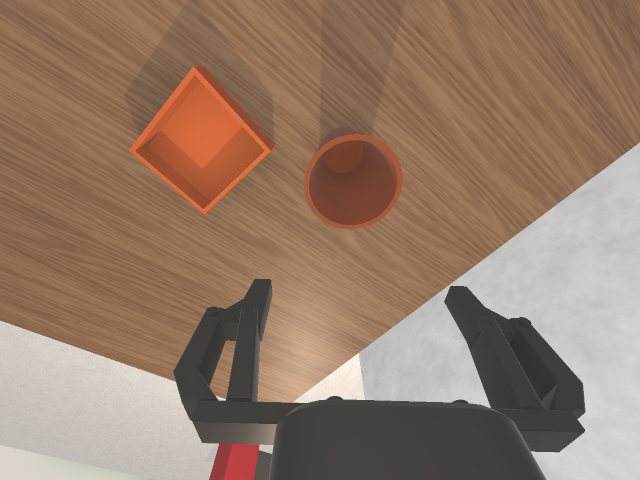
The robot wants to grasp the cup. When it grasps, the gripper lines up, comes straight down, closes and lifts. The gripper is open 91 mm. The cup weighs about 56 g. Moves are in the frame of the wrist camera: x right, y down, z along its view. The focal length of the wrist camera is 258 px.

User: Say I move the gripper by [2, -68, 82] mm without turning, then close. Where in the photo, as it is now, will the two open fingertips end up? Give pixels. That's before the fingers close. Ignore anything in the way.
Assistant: [292, 188] and [400, 192]

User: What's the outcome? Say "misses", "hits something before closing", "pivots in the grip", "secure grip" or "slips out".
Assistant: secure grip

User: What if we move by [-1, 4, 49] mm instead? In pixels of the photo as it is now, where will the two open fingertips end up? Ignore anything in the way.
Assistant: [284, 280] and [412, 285]

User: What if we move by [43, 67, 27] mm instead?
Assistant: [349, 388] and [494, 392]
